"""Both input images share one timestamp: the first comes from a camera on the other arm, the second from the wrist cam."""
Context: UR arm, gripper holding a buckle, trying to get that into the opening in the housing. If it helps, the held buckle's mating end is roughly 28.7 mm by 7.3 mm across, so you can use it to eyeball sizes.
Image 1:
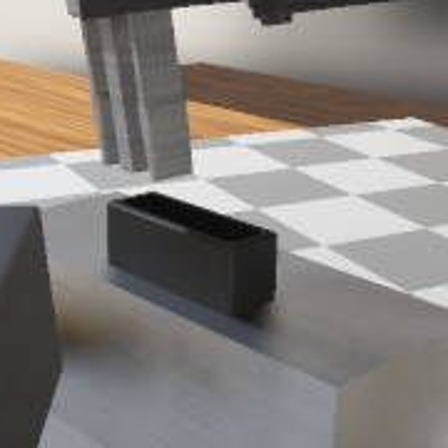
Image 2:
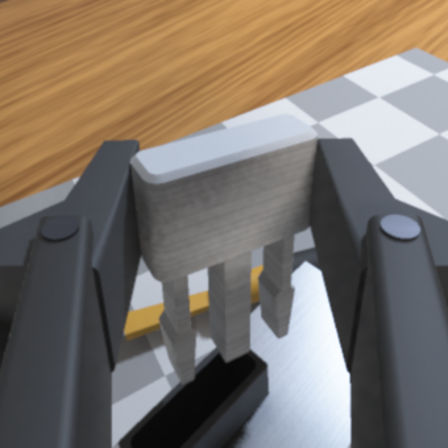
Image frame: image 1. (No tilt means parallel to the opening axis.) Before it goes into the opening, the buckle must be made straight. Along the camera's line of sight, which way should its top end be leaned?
Toward the camera

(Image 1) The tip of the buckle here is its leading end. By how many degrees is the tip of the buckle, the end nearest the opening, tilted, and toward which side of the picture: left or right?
9° to the right

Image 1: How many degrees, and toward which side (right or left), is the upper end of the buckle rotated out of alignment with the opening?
9° to the left

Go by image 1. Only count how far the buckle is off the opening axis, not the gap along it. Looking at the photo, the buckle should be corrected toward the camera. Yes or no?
Yes

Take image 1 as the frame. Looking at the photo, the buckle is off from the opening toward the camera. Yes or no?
No

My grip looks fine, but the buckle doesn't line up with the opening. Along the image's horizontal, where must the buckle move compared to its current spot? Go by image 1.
To the right of it.
